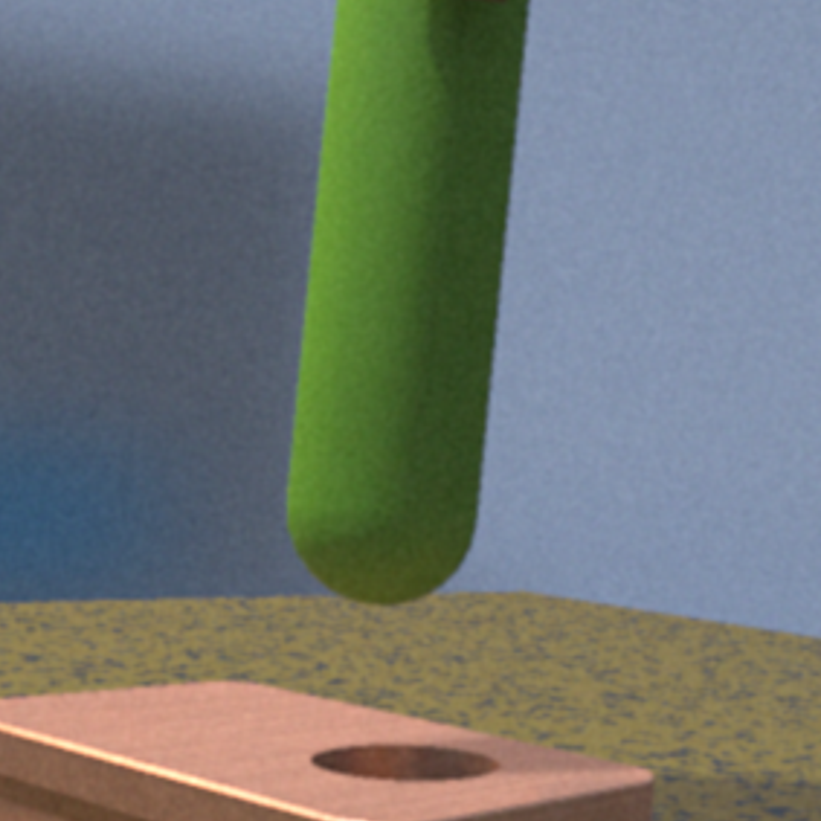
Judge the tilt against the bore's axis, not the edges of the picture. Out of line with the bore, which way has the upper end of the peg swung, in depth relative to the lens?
Away from the lens
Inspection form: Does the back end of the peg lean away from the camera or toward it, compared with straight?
The back end leans 4.2° away from the camera.
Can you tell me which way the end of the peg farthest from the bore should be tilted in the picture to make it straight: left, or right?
Left
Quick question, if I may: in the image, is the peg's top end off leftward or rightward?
It is off 2.7° rightward.
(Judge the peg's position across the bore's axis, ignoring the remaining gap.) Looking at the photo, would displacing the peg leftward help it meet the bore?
No
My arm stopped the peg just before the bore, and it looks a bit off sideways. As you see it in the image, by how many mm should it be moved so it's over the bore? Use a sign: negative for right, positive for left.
-5.3 mm
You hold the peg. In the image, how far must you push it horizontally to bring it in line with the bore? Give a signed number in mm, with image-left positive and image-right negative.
-5.3 mm
